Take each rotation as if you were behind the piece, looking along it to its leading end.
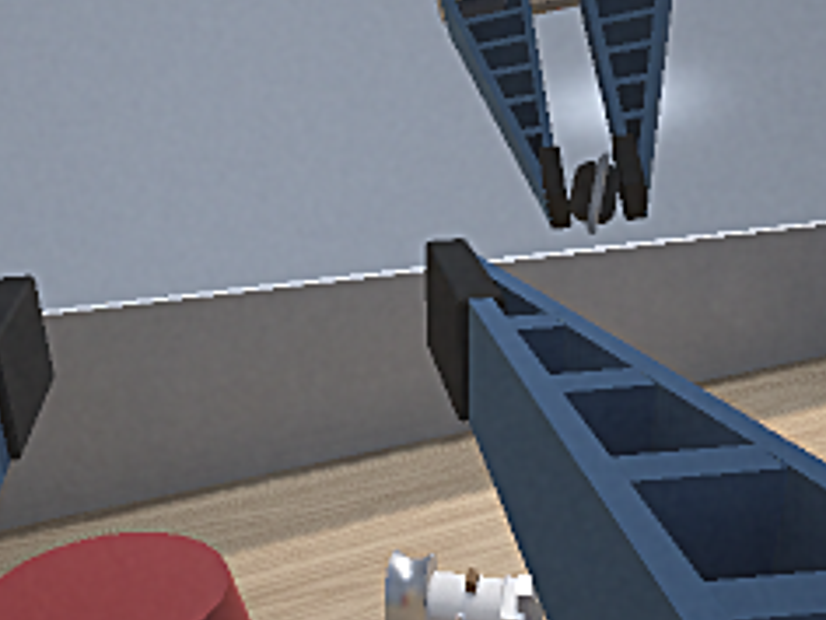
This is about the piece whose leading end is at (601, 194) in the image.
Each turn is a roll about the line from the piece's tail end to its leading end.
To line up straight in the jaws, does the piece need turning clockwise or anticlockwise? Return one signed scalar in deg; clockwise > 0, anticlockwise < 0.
19
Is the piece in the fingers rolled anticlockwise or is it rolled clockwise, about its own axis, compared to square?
anticlockwise
